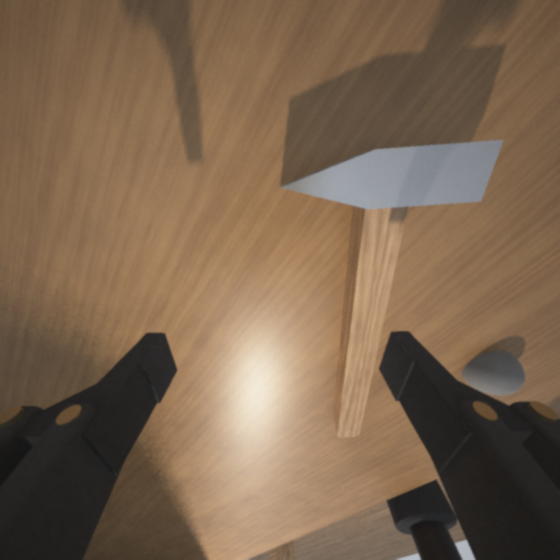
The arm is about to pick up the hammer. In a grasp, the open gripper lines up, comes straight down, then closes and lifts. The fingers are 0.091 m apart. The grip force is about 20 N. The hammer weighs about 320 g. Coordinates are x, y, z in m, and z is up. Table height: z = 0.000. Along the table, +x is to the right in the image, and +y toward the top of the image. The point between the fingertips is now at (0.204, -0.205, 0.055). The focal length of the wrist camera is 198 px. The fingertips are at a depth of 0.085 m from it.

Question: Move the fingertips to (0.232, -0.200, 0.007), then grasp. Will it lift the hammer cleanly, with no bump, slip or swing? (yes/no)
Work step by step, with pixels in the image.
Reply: Open fingertips: (251, 287) and (394, 287)
Their height above the table: 0.007 m
Way in: clear.
The fingers overlap it by 0.010 m from their tips.
Width at the pads: 0.026 m
Once gripped, the pads press on it head-on.
Weight: about 320 g
Center of mass: (385, 212), 0.046 m horizontally from the middle of where it's gripped
The pads can hold that.
Answer: yes

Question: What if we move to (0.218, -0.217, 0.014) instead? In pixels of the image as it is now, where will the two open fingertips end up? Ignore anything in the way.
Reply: (228, 315) and (370, 315)

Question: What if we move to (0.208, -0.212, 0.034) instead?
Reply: (201, 331) and (371, 330)

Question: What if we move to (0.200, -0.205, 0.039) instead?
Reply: (178, 327) and (360, 326)

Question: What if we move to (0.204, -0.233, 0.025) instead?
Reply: (205, 347) and (350, 346)
